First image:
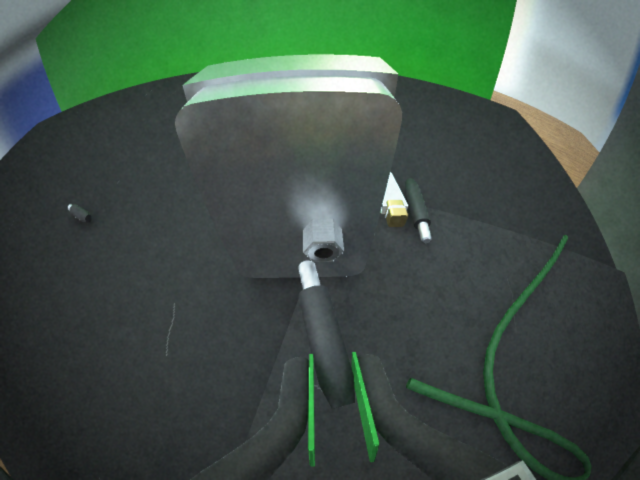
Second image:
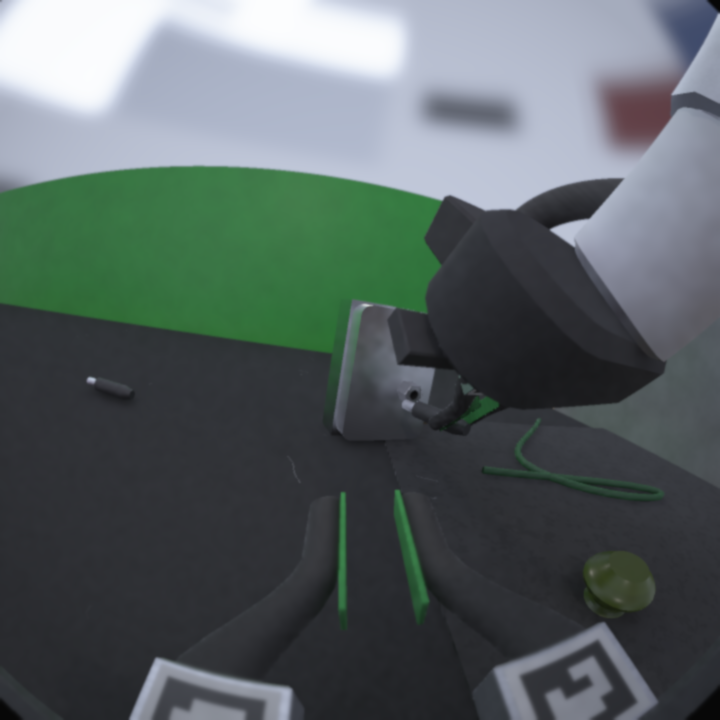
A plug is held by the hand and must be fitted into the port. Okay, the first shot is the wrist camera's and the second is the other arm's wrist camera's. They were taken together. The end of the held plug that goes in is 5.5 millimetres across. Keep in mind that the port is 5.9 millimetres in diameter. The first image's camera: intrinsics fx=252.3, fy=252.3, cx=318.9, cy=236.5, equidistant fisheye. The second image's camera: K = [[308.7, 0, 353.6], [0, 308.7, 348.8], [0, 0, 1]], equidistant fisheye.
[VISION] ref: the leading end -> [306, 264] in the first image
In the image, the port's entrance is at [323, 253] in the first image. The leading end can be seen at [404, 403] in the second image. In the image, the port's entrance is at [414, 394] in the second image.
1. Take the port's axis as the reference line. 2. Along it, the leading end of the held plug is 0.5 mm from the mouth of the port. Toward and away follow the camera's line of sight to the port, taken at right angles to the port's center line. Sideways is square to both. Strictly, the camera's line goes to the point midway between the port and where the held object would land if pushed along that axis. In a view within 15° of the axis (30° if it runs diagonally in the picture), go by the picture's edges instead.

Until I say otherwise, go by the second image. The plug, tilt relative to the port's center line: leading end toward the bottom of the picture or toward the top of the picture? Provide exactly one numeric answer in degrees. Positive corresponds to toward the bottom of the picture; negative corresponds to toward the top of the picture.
7

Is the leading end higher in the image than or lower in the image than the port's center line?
lower

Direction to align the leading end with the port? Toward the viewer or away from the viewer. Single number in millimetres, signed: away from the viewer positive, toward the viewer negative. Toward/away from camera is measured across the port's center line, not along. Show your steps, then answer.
The second image: leading end at [404, 403], port at [414, 394]
The first image: leading end at [306, 264], port at [323, 253]
Let g be the gap along the axis, d the offset away from the second image's camera, and s the offset downward in the second image
s ≈ 7.2 mm
In the second image it looks -2.2 mm out along the axis: 0.6 g + 0.8 d - 0.03 s = -2.2
In the first image it looks -5.9 mm across the axis (right is positive): 0.89 d - 0.45 s = -5.9
Solving: g = 0.7 mm, d = -3.0 mm
=> 3.0

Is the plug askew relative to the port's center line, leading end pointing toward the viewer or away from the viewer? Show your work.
If it were straight, the plug would be seen about 36° from end-on
It's seen about 46° from end-on
Its back end leans 46 - 36 = 10° away from the viewer, so its leading end points toward the viewer
=> toward
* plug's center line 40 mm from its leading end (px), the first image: [338, 387]
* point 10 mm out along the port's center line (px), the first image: [325, 281]
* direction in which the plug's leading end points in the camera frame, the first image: [-0.23, -0.75, 0.62]
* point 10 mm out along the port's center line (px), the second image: [423, 400]
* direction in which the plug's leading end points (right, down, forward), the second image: [-0.53, -0.15, 0.83]
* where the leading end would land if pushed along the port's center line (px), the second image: [403, 403]
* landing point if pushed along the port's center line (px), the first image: [306, 262]

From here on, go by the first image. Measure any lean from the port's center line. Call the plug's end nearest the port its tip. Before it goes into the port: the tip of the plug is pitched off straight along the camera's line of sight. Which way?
Away from the lens

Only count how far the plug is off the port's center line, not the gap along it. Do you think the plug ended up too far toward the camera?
No

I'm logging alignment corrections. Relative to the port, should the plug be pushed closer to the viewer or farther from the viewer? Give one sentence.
It should be pushed closer to the viewer.

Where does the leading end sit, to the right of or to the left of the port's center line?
left

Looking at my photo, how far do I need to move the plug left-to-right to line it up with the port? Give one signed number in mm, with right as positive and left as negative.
+5.7 mm
